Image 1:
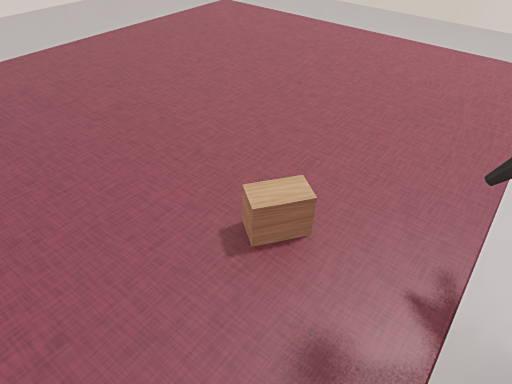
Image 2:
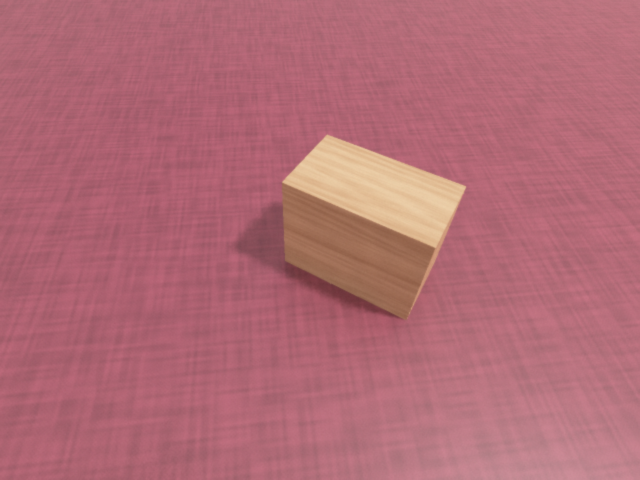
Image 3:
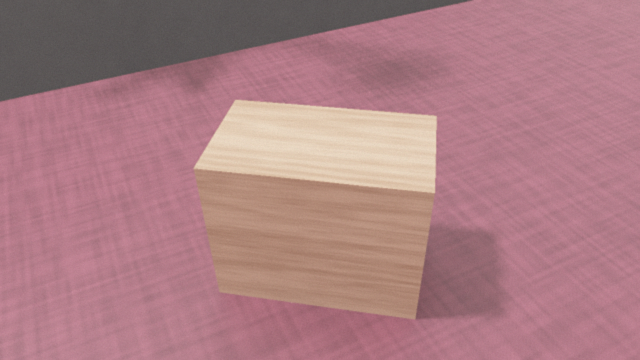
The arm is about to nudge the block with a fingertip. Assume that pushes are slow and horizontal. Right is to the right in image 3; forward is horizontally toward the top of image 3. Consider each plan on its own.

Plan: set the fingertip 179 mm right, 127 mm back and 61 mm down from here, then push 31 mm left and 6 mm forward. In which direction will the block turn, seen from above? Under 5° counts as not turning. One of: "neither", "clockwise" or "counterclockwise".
neither

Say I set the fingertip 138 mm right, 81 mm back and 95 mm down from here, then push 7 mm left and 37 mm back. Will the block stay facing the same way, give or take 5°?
No.

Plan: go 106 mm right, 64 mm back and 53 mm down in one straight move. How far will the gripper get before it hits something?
All the way
